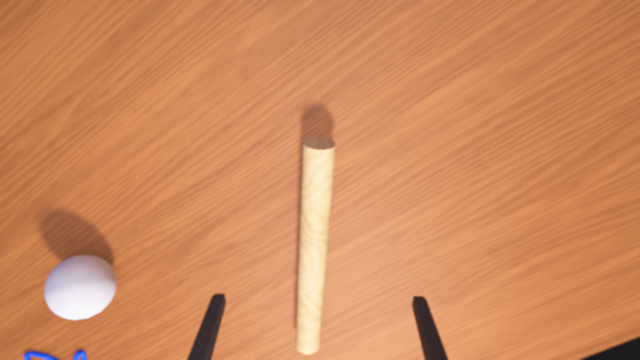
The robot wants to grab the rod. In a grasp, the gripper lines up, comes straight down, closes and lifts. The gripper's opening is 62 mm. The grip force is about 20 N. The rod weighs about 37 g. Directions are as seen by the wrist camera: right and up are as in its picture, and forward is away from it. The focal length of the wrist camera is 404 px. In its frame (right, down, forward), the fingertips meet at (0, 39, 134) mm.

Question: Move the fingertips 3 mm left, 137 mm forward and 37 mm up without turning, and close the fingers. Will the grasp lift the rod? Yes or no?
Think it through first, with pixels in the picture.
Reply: Open fingertips: (269, 183) and (361, 184)
Their height above the table: 6 mm
Way in: clear.
The fingers overlap it by 14 mm from their tips.
Width at the pads: 20 mm
Once gripped, the pads press on it head-on.
Weight: about 37 g
Center of mass: (312, 258), 61 mm horizontally from the middle of where it's gripped
The pads can hold that.
Answer: Yes
